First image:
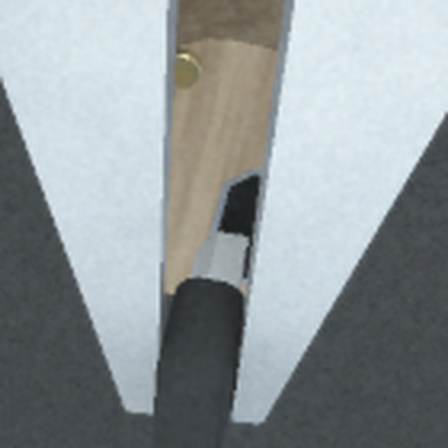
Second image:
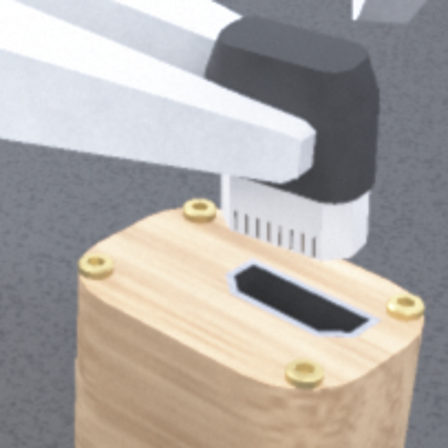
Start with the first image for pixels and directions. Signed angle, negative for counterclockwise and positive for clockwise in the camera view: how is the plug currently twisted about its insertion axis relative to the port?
-8°
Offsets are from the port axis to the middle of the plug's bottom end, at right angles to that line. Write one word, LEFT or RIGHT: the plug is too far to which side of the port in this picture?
LEFT
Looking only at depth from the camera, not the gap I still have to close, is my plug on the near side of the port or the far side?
It's on the near side.
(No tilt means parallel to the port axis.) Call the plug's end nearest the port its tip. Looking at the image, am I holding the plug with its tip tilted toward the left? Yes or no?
No
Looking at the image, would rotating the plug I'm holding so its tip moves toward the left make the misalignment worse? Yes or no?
No
